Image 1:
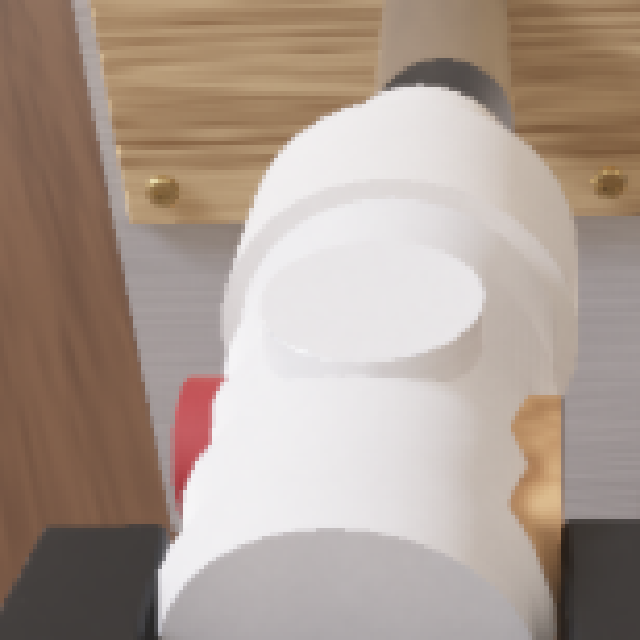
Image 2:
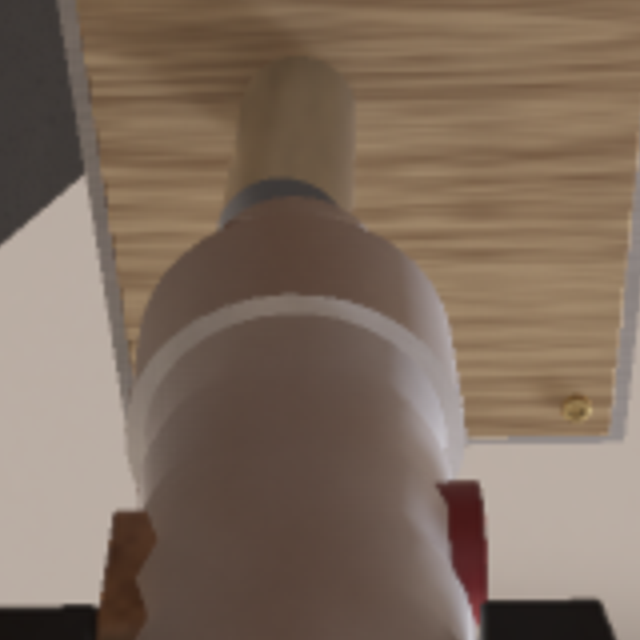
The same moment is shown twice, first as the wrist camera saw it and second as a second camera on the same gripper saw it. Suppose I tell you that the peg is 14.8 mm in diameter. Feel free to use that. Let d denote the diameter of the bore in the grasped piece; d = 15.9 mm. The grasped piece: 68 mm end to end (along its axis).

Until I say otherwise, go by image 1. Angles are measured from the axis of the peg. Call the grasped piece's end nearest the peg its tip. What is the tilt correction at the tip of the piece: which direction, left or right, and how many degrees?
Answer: Left, 3°
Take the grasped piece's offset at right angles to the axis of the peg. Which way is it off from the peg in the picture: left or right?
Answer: Left
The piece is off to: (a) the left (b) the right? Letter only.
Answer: a
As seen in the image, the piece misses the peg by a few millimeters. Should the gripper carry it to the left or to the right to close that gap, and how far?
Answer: To the right, 1.7 mm
